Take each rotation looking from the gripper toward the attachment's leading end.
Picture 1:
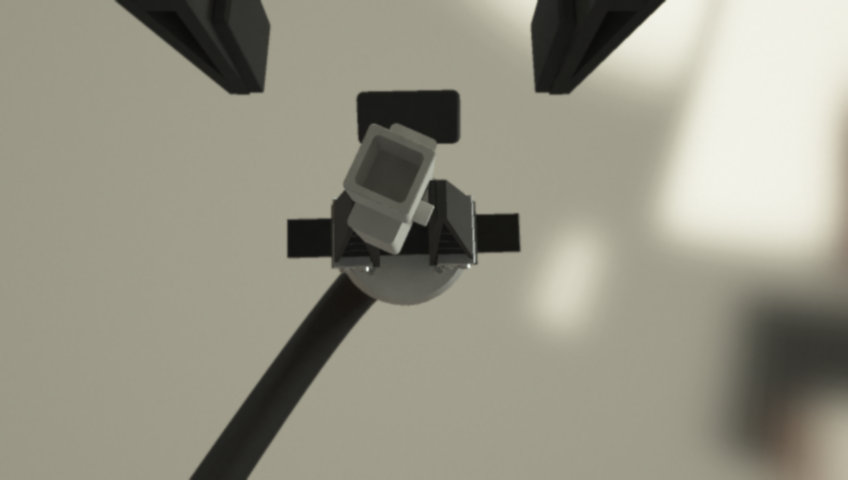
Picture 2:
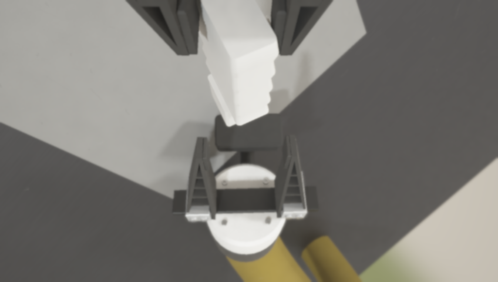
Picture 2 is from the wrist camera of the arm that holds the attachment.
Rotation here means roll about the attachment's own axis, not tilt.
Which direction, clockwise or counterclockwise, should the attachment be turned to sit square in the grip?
clockwise
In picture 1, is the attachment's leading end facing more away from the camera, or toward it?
toward
